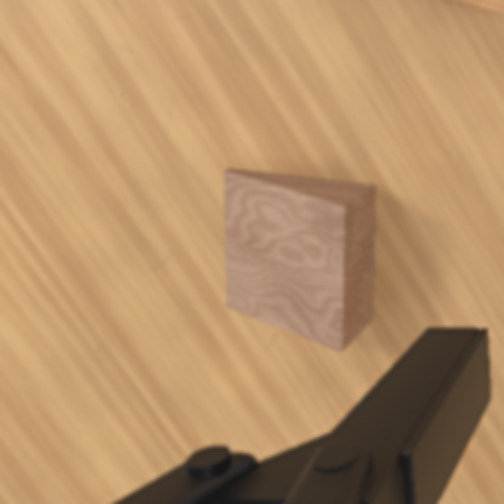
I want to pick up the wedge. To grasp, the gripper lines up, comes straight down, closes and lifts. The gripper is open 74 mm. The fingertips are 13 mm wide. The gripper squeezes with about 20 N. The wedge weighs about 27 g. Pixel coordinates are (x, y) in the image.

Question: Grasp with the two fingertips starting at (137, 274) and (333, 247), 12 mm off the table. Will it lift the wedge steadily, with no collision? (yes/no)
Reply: no
